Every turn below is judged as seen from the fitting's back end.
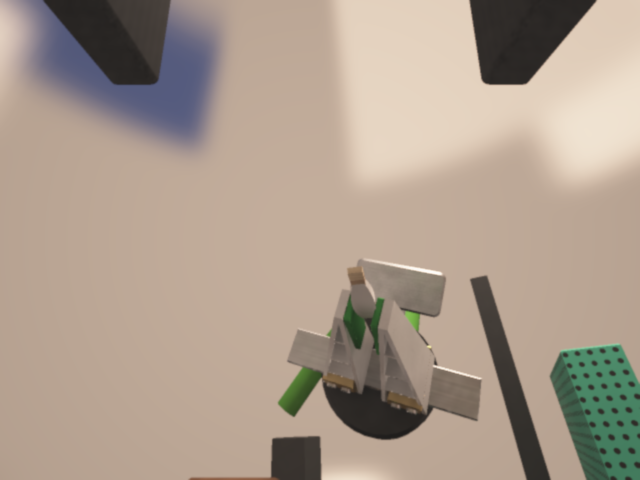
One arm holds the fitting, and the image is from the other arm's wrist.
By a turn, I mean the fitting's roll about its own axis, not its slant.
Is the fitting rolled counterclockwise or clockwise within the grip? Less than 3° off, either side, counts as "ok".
clockwise
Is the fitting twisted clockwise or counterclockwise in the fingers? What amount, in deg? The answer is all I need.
19° clockwise
